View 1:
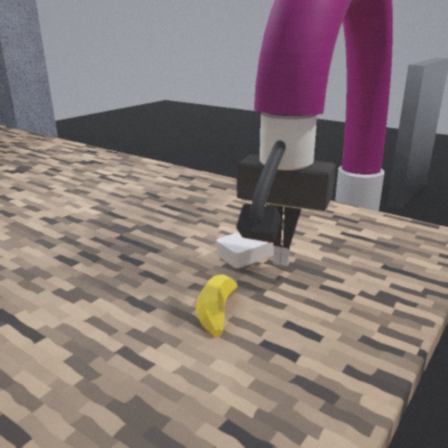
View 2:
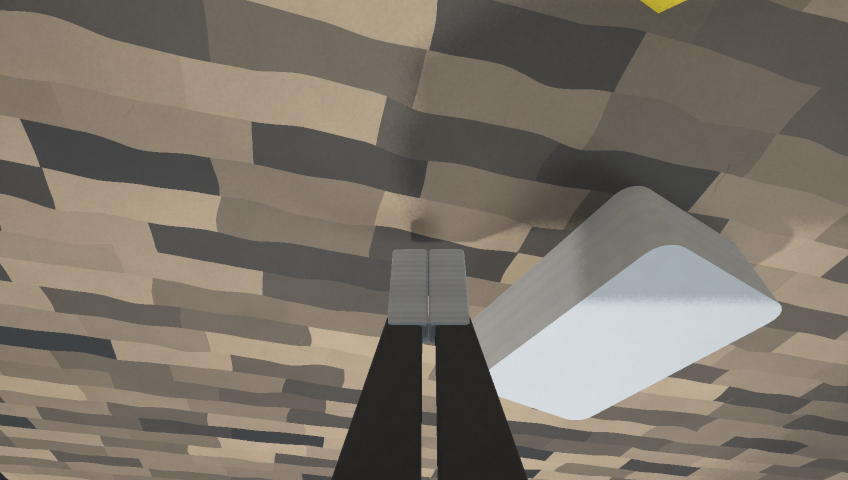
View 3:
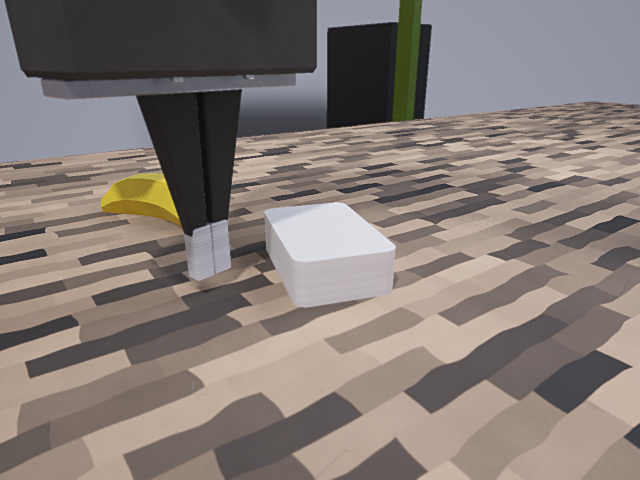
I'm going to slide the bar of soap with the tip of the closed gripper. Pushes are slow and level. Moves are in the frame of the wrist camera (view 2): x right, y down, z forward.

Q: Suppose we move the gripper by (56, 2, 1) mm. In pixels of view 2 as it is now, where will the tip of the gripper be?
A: (626, 264)

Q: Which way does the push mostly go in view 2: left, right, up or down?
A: right

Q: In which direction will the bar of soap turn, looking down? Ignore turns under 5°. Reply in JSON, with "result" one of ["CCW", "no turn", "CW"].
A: {"result": "CW"}

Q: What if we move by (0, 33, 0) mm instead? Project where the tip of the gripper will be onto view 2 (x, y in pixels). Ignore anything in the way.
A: (428, 374)

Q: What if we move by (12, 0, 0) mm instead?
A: (471, 259)

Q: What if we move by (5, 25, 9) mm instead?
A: (444, 342)
